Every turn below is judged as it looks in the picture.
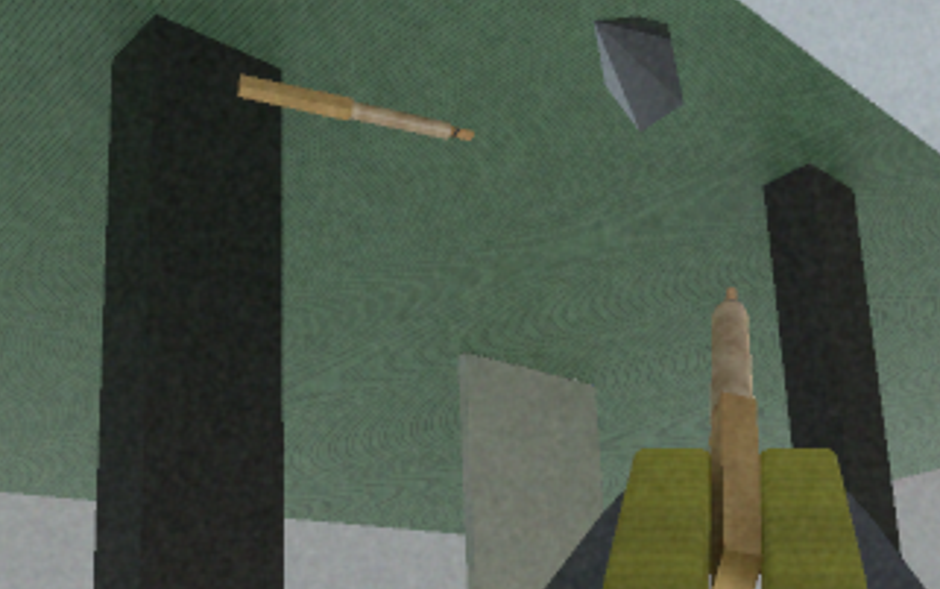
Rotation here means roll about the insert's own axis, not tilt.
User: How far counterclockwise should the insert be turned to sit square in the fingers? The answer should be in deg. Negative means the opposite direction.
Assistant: 13
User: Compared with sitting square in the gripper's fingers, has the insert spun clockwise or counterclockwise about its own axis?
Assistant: Clockwise
